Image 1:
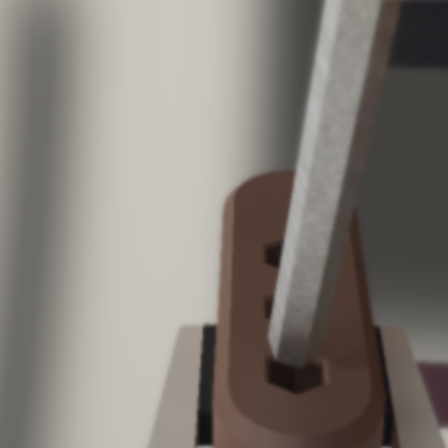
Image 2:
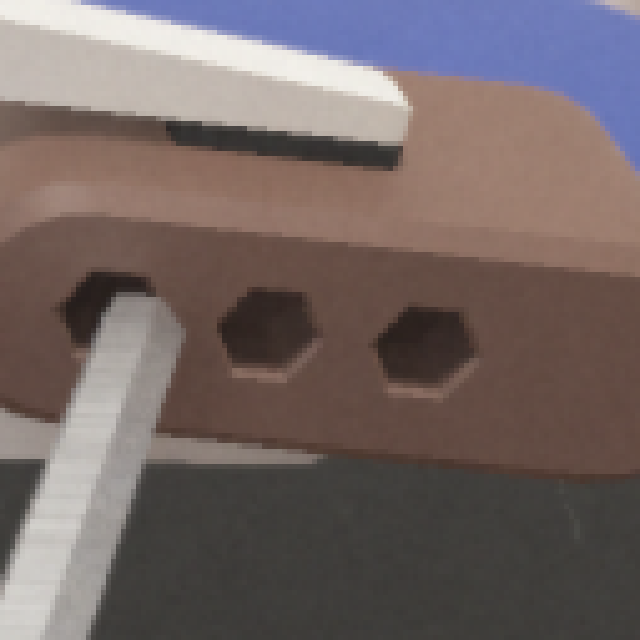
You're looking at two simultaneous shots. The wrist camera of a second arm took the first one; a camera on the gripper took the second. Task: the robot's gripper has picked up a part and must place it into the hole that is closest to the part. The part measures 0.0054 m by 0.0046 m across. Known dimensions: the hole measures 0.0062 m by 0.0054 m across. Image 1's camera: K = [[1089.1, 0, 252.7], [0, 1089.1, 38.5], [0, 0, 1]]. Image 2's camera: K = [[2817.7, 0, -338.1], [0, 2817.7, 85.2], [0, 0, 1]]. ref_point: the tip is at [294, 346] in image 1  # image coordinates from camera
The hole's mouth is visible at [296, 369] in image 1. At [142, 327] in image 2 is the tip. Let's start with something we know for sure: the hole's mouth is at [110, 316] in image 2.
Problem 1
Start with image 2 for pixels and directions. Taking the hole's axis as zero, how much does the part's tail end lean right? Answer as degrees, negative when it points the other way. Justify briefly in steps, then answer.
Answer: Tip at [142, 327]
30 mm back along its center line: [42, 611]
If it were straight, that would be at [234, 607]
The difference has a component of 184.7 px left
At about 19.94 px/mm, that's 184.7 / 19.94 = 9.3 mm
Its tail end leans asin(9.3 / 30) = 18° that way, so its tip points right
So: -18

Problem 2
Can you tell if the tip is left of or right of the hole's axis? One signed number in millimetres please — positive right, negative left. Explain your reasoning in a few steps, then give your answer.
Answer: Tip at [142, 327], hole at [110, 316]
Gap along the axis ≈ 1.4 mm
Pushed straight in, it lands at [138, 316]
Its miss has a component of 27.1 px right
Scale that way ≈ 16.71 px/mm
Offset = 27.1 / 16.71 = 1.6 mm
So: 1.6

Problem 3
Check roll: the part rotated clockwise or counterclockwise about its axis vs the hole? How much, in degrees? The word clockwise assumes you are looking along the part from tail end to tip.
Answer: Counterclockwise, 16°
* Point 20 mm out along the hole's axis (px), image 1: [301, 192]
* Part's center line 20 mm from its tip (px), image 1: [320, 215]
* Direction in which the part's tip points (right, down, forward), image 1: [-0.09, 0.75, 0.66]
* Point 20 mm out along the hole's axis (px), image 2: [163, 489]
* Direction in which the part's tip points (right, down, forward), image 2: [0.32, -0.41, 0.86]
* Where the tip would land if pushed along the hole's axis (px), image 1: [293, 358]

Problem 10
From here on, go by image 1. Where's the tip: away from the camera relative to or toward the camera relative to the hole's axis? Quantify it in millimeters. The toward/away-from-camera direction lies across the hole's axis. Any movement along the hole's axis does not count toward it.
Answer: Away, 1.7 mm

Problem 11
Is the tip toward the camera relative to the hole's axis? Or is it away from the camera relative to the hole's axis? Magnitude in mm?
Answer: Away, 1.7 mm
